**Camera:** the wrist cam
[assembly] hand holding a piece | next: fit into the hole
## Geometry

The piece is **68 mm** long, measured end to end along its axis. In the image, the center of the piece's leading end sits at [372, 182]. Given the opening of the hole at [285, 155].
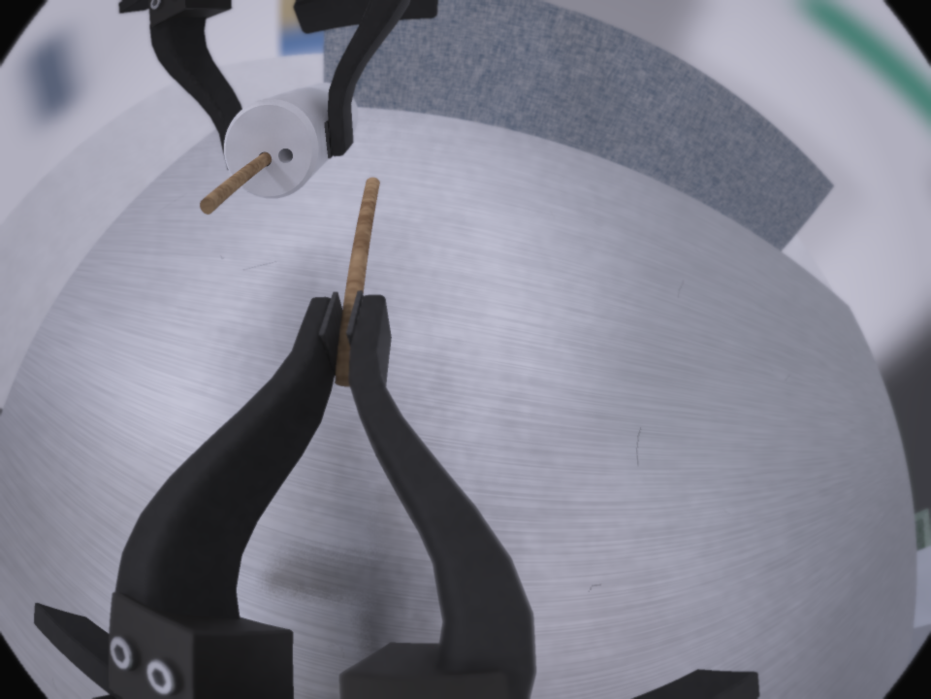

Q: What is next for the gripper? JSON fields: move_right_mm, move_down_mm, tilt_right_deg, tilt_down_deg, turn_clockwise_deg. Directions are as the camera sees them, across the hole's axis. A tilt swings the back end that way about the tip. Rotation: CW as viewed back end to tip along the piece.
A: {"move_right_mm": -29.4, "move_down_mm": -13.9, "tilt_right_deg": 0, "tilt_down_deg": -18, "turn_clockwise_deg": 0}
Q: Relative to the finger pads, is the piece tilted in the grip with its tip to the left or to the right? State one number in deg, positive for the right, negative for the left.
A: -1
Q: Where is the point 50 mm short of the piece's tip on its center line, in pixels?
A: [351, 313]
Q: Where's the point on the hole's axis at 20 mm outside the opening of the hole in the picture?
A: [260, 176]
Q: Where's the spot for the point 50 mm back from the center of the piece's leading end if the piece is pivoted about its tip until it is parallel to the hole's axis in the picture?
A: [334, 266]
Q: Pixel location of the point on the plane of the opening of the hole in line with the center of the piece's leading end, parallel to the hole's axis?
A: [374, 180]
